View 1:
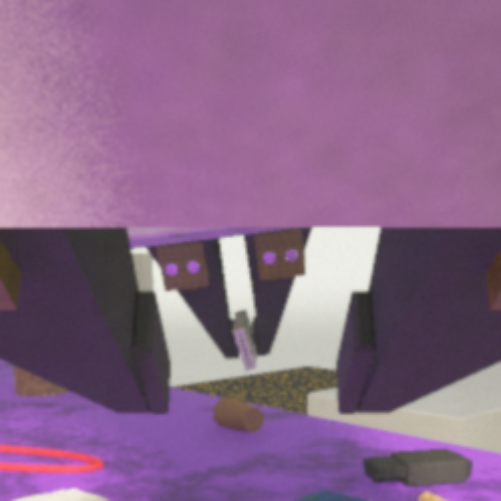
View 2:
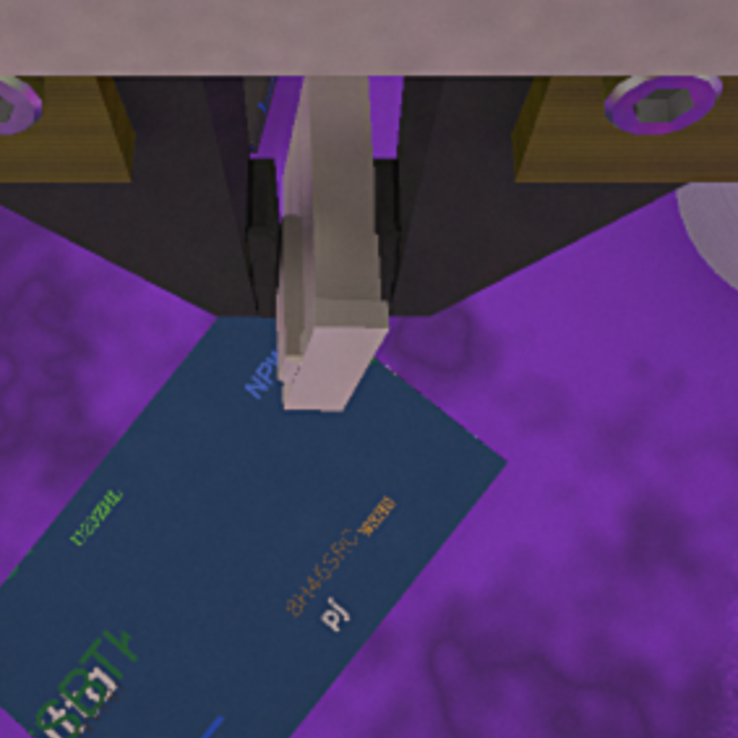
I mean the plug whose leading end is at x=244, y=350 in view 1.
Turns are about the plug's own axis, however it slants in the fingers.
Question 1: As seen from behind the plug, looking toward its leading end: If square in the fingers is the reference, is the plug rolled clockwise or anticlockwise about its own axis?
Clockwise
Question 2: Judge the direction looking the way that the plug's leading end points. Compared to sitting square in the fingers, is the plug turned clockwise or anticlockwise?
Clockwise
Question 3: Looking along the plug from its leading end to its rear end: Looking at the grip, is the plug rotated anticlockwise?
Yes
